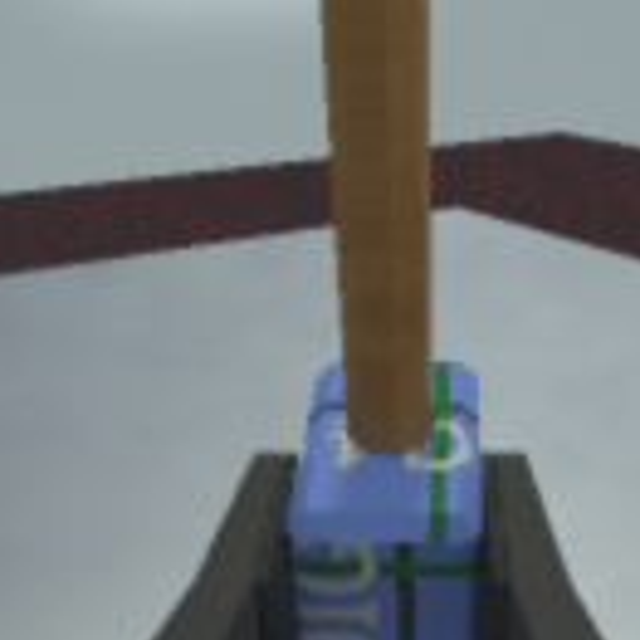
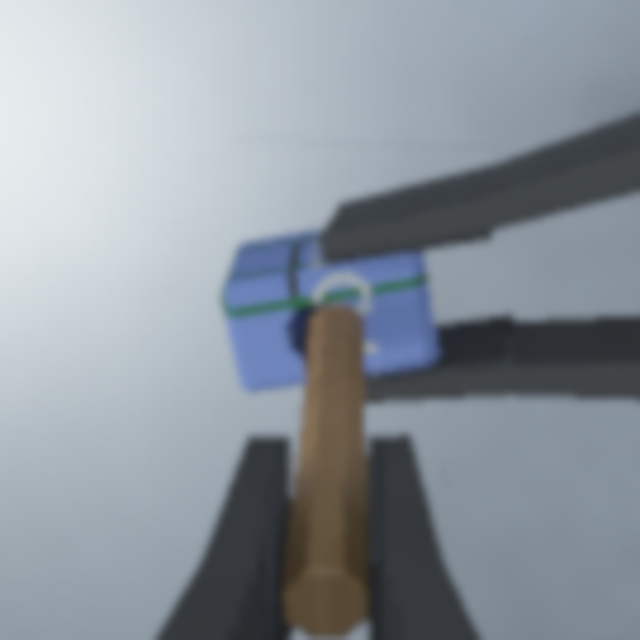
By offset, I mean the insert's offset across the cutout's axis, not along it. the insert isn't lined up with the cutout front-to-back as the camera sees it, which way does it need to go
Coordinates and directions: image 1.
back, away from the camera
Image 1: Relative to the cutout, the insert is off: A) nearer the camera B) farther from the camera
A
